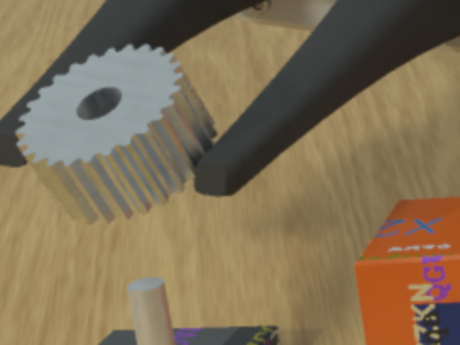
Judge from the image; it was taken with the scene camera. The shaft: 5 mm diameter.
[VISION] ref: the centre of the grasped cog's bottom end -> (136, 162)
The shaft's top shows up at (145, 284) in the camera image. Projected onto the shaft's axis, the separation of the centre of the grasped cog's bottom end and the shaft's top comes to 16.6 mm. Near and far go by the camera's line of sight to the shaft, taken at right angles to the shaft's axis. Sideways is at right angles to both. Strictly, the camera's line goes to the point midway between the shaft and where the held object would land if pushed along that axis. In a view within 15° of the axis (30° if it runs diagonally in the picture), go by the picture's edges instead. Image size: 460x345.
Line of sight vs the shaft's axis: 70 degrees
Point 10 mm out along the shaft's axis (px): (133, 217)
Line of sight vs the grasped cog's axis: 55 degrees
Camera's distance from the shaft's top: 27.7 cm
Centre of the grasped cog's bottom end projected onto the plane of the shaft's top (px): (156, 271)

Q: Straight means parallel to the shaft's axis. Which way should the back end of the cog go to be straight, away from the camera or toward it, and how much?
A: Away from the camera, 21 degrees.

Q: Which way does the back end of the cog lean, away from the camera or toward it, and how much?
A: Toward the camera, 21 degrees.

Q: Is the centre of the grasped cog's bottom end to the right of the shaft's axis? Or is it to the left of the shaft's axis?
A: Right

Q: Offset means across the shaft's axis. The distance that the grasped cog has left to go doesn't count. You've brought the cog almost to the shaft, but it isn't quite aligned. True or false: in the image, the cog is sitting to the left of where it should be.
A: False

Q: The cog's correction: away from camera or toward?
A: Toward the camera.

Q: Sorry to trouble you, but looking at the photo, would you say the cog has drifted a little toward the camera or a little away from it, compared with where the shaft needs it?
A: away

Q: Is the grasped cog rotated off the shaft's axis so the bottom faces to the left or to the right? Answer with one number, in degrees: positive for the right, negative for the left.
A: 17
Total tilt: 27 degrees
